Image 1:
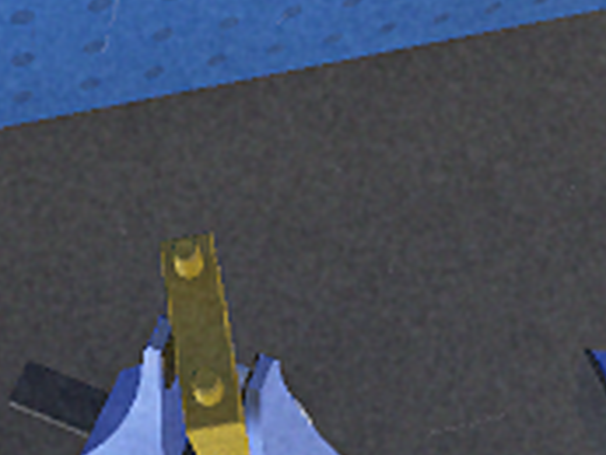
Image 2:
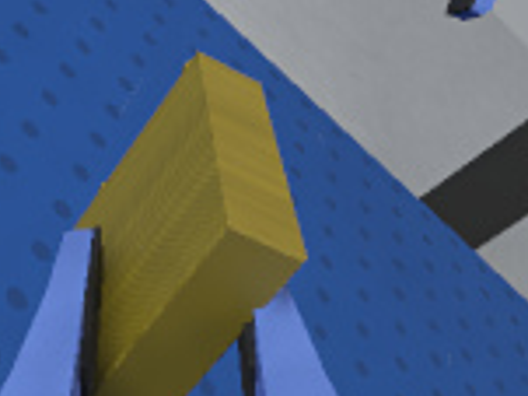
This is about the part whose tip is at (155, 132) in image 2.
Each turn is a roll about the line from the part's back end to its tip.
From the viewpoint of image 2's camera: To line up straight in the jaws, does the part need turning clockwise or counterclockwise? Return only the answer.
Counterclockwise
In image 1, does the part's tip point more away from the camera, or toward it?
Toward
